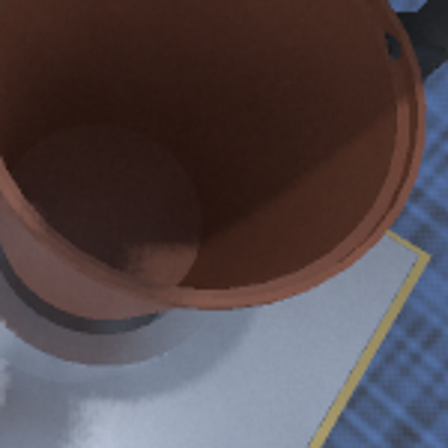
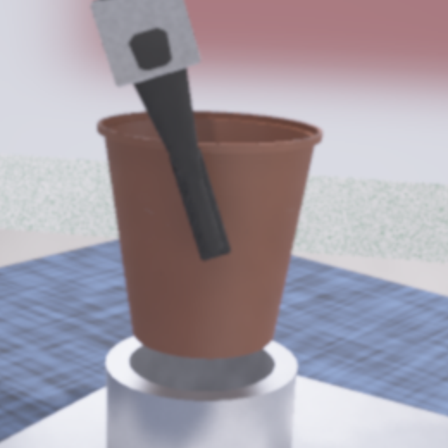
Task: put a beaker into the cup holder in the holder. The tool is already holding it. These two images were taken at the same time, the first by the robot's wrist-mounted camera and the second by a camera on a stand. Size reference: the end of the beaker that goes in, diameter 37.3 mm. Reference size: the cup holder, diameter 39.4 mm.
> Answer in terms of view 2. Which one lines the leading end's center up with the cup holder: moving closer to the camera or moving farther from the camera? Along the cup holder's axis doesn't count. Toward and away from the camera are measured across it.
Farther
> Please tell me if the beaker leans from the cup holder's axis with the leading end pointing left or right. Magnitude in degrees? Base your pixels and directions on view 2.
0 degrees
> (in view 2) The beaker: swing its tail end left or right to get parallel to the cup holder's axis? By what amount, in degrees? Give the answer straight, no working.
0 degrees
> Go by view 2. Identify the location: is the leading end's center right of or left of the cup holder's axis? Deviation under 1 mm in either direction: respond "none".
none
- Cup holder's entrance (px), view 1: [96, 230]
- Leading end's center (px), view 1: [100, 216]
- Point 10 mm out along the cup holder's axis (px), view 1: [107, 214]
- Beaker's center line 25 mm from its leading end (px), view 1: [134, 168]
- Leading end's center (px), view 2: [203, 332]
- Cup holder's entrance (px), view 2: [202, 360]
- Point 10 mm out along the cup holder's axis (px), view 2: [203, 325]
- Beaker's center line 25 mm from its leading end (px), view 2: [206, 240]
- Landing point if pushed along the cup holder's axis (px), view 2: [202, 362]
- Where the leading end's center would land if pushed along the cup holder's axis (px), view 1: [91, 230]
